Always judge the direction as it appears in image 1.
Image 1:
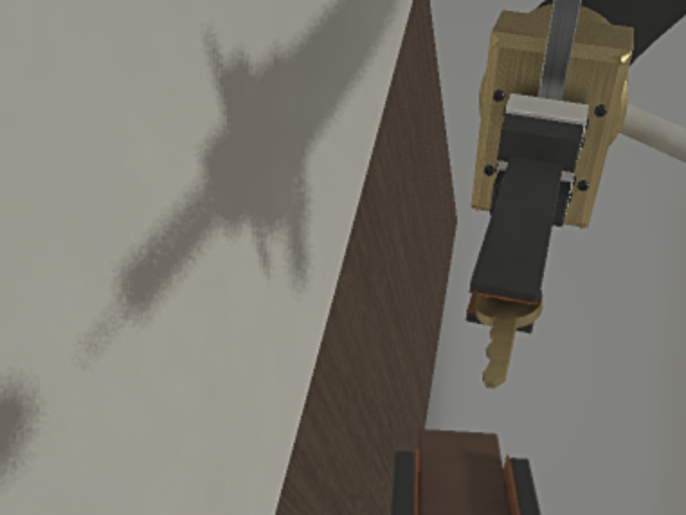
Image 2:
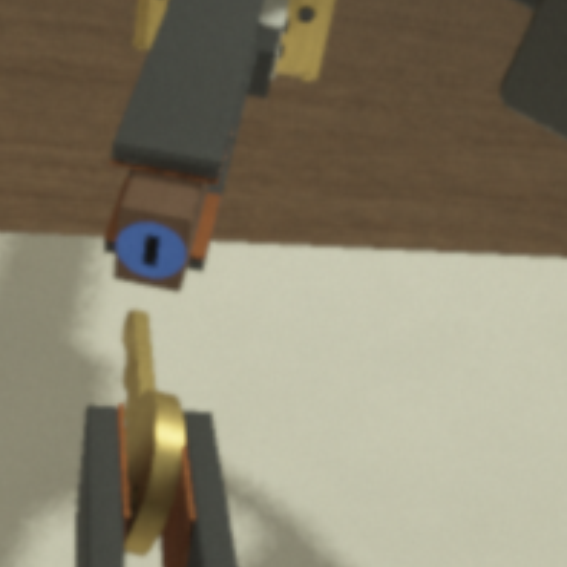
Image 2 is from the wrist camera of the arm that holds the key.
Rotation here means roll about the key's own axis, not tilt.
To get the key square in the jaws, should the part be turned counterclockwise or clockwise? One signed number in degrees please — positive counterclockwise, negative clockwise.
-12

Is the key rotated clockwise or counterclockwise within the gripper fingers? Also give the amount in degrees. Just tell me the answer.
Counterclockwise, 12°

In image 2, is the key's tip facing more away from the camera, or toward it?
Away
